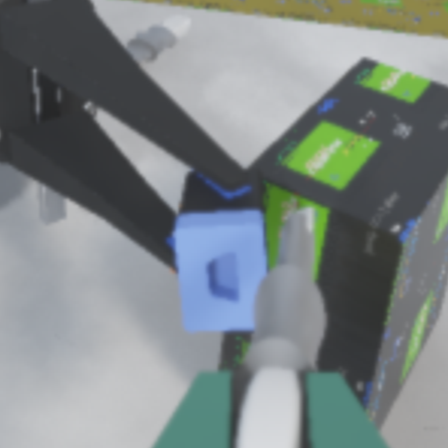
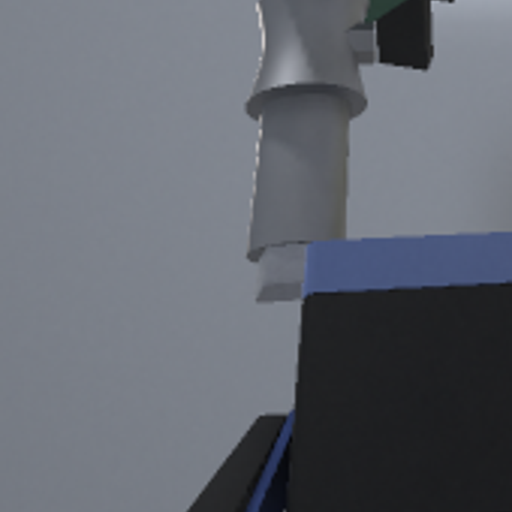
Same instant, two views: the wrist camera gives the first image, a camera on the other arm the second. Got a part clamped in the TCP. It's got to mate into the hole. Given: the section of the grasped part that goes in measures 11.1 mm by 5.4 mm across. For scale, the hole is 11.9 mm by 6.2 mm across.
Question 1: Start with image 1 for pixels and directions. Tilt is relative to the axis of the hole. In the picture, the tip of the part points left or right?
right

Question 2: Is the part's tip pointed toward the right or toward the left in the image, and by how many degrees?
Toward the right, 7°

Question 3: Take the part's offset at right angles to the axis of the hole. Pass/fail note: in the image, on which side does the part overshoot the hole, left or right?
Right

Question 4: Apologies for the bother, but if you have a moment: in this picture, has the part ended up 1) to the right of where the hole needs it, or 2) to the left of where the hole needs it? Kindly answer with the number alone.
1

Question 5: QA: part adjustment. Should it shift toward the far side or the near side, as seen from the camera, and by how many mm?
Far side, 17 mm

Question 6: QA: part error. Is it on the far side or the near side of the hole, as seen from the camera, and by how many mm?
Near side, 17 mm

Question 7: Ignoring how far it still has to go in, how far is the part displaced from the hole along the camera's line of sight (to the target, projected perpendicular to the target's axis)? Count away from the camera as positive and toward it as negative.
-17 mm
